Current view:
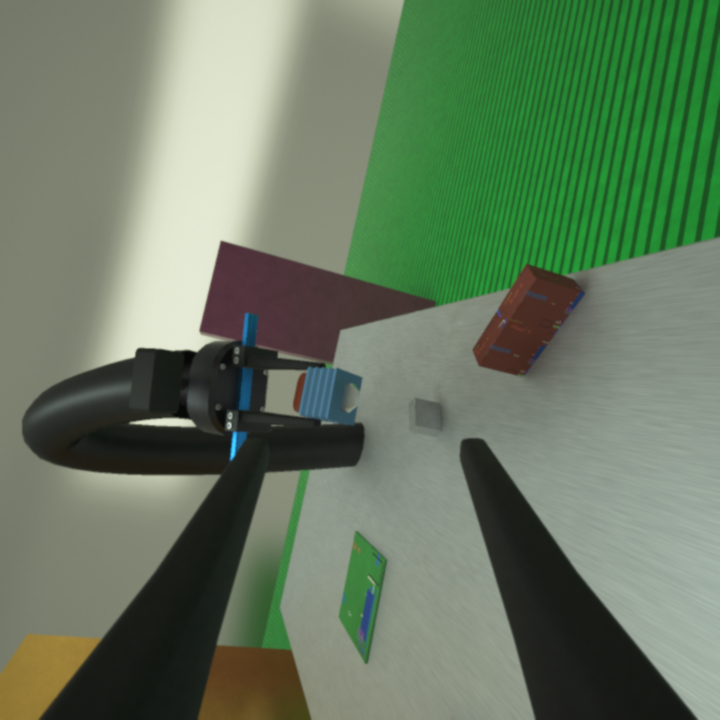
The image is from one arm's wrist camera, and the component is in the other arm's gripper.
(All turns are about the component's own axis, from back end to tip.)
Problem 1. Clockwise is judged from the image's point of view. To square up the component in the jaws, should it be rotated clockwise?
No
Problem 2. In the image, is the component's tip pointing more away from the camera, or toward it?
Toward
